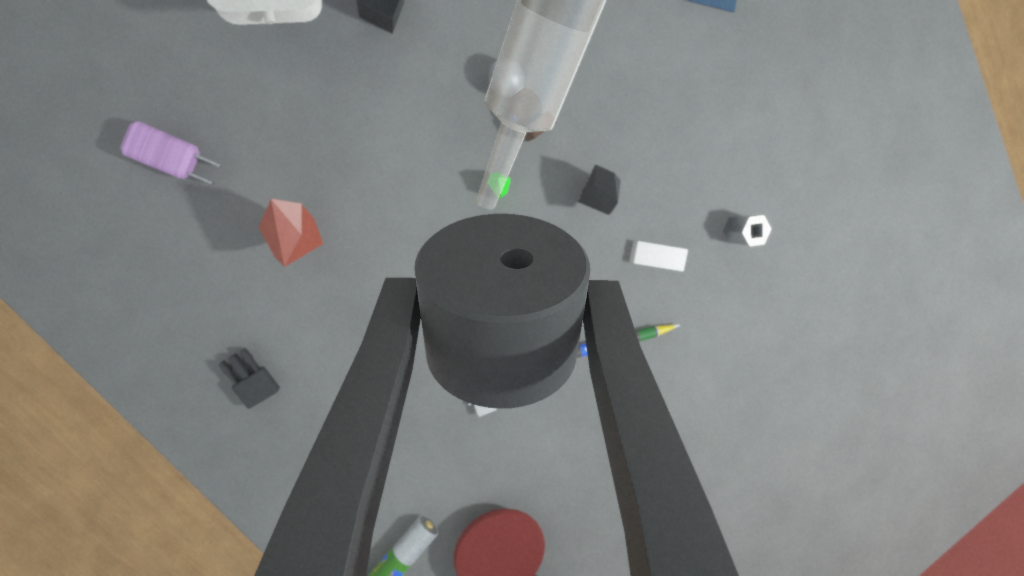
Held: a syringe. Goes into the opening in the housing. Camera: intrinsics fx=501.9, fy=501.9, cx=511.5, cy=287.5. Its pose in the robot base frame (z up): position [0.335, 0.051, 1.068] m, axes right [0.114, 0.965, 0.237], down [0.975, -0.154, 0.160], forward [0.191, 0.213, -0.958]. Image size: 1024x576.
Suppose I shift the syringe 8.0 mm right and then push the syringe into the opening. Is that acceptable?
Not yet. Swing the syringe's back end 19 degrees left and 3 degrees towards the camera, pivoting on its leading end. Then make that move, and slide it straight in.
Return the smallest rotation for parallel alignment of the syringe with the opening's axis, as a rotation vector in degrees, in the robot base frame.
[10, -2, 16]
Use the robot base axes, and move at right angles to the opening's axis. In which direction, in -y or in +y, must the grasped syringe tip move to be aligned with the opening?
+y
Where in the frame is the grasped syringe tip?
(485, 203)
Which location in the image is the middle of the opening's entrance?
(516, 258)
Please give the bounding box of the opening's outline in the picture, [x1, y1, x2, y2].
[499, 248, 533, 268]
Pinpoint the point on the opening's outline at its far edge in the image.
(516, 248)
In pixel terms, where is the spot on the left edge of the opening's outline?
(499, 258)
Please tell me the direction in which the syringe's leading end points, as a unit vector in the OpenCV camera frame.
[-0.34, 0.75, 0.57]
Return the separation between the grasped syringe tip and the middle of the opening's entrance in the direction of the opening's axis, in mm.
16.0 mm
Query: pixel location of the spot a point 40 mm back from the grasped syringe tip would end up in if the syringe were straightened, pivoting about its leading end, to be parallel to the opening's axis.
(482, 22)
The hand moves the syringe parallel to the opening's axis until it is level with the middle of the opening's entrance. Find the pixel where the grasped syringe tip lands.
(486, 256)
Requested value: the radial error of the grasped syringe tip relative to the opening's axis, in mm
8.1 mm
